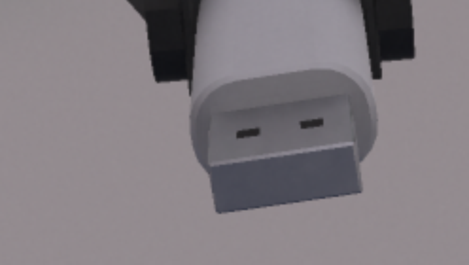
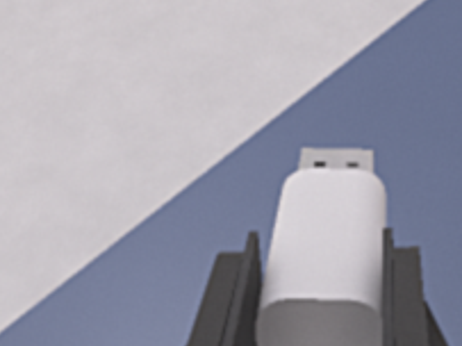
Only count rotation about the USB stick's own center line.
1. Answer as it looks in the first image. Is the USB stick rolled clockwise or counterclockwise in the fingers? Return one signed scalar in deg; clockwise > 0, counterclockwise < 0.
-4
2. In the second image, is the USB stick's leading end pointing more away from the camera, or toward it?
away
